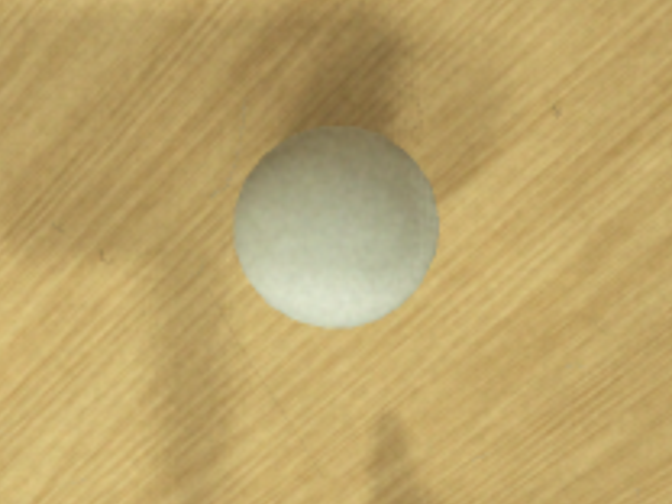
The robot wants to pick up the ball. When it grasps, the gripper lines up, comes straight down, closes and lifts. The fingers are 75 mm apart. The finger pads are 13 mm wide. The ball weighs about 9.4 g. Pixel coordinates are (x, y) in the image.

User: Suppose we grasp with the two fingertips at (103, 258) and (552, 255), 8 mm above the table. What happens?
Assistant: It's held firmly, and lifts cleanly.
